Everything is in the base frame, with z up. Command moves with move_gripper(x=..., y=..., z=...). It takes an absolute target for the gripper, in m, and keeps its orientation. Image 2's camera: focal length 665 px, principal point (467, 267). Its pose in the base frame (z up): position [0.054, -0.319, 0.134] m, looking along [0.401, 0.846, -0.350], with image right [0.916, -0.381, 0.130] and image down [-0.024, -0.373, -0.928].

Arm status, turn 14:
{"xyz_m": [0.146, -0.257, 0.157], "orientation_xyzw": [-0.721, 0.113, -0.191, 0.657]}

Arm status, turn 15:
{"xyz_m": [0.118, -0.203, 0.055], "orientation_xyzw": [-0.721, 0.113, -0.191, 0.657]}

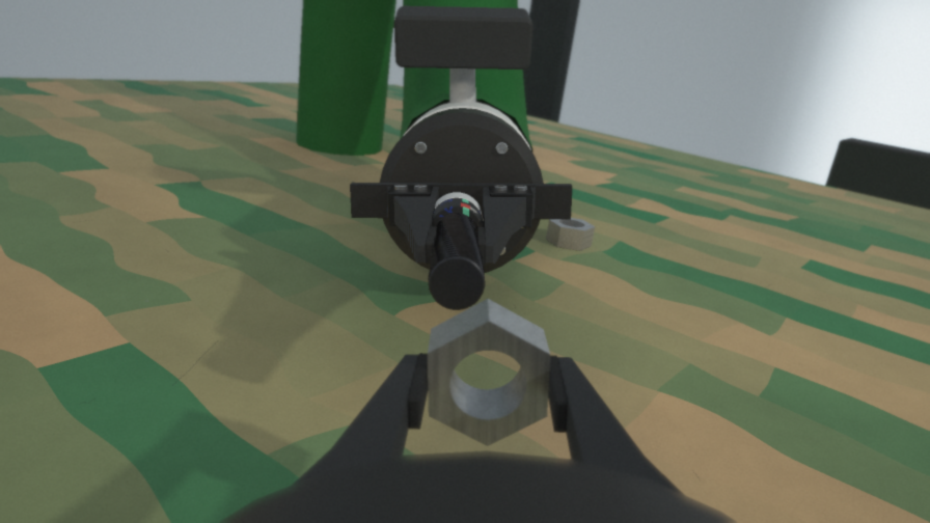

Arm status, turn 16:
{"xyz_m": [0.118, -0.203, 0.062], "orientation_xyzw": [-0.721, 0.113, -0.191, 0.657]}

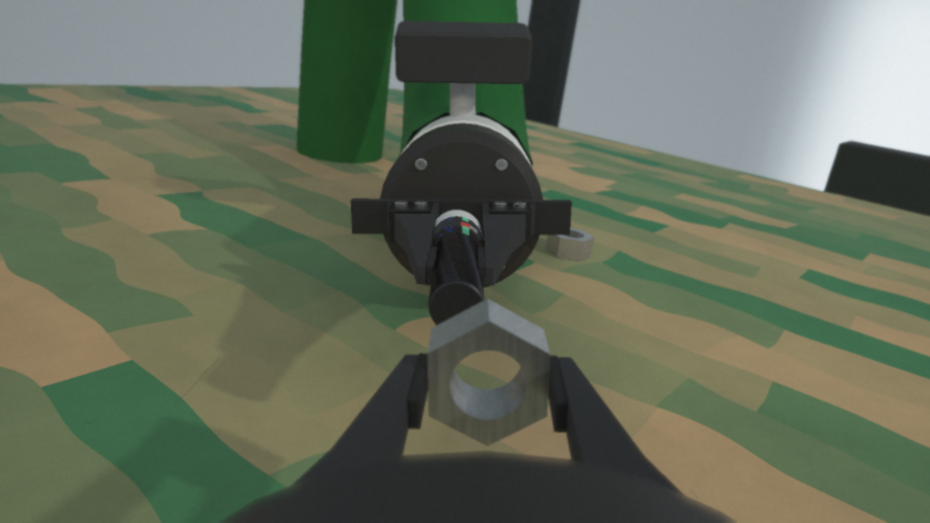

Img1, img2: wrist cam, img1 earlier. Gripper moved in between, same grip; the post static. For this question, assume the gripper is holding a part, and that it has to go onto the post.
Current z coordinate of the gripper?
0.062 m
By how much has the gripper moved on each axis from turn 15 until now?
[0.000, 0.000, 0.007]
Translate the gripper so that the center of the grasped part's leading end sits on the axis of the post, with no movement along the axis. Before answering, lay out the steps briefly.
Now at [0.118, -0.203, 0.062]
Move by [-0.007, 0.003, 0.000]
x: 0.118 - 0.007 = 0.111
y: -0.203 + 0.003 = -0.200
z: 0.062 + 0.000 = 0.062
So: move_gripper(x=0.111, y=-0.200, z=0.062)
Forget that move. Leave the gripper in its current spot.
move_gripper(x=0.118, y=-0.203, z=0.062)
